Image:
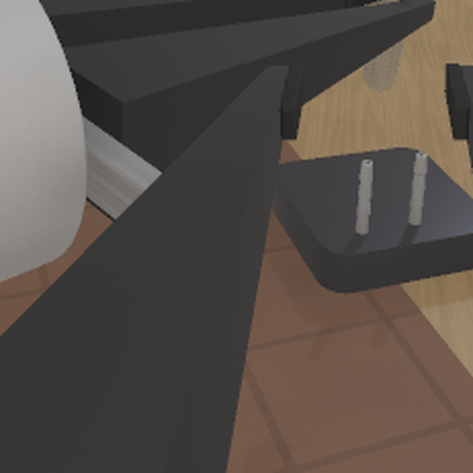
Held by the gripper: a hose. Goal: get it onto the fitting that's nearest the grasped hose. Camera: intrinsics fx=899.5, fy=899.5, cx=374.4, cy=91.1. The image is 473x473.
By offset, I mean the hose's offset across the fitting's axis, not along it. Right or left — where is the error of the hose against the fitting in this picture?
Right
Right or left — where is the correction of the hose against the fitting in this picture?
Left
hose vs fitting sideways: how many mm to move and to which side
2 mm, left
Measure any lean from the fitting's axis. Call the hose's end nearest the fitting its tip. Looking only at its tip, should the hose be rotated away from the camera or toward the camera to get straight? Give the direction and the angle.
Toward the camera, 26°
